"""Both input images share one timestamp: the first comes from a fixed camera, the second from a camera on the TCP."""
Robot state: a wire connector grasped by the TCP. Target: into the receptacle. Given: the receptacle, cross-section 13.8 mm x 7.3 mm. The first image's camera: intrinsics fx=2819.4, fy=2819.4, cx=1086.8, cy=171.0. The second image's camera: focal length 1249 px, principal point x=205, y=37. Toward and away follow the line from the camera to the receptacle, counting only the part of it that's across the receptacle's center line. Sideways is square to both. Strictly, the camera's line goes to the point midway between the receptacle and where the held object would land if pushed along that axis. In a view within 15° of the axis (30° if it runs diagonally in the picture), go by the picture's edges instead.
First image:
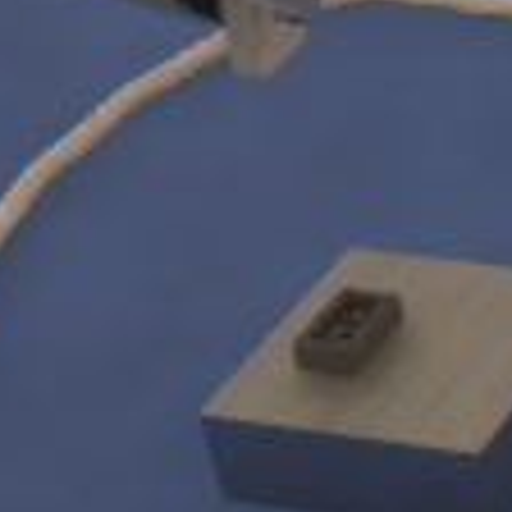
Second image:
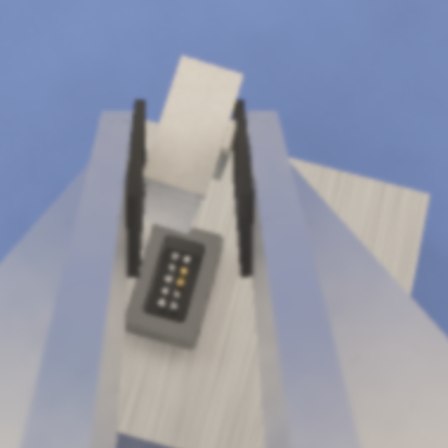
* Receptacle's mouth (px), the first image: x=345, y=318
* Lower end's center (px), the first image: x=269, y=55
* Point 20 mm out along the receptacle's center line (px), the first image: x=321, y=224
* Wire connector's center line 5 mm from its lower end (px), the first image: x=264, y=29
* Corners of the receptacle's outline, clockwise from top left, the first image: x=346, y=294, x=382, y=298, x=344, y=343, x=307, y=338
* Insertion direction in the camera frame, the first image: [0.07, 0.84, 0.53]
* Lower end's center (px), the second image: x=178, y=176
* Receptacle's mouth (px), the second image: x=174, y=278
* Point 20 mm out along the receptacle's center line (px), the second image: x=175, y=238
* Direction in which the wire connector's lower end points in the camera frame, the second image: [-0.11, 0.42, 0.90]
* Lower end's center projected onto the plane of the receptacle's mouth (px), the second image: x=175, y=305
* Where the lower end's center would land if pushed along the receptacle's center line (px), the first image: x=340, y=333
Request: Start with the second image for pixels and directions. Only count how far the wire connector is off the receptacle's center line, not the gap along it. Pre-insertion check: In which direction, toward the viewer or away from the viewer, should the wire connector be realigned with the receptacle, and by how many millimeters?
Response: Away from the viewer, 4.5 mm
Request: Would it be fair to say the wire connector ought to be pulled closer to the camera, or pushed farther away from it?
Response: pushed
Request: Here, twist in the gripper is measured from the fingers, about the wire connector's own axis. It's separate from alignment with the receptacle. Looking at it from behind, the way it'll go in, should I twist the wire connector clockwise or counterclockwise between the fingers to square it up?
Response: counterclockwise
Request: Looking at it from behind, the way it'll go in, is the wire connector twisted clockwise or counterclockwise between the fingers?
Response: clockwise
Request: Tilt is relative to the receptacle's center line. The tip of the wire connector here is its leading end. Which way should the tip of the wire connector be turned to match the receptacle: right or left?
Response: Right
